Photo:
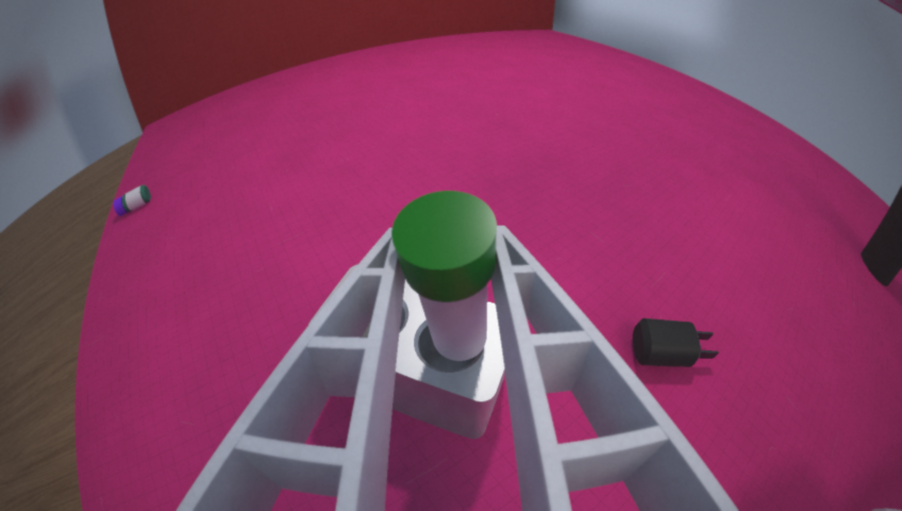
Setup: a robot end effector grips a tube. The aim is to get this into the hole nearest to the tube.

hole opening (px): [449, 340]
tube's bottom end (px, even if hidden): [460, 336]
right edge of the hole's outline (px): [480, 340]
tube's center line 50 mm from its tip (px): [446, 246]
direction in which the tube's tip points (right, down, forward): [0.08, 0.61, 0.79]
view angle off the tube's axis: 24°
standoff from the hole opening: 3 mm
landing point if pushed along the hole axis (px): [460, 341]
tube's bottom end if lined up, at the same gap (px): [449, 336]
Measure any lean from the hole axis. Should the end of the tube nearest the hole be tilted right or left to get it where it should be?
left
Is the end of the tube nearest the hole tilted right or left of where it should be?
right
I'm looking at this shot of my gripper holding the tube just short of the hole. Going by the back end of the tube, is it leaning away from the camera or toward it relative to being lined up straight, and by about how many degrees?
Toward the camera, 8°
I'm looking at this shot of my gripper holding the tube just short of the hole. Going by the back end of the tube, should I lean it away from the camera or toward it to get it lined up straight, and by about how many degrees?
Away from the camera, 8°
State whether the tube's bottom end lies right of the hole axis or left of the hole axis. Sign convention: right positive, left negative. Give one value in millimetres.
4
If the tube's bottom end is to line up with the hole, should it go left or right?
left
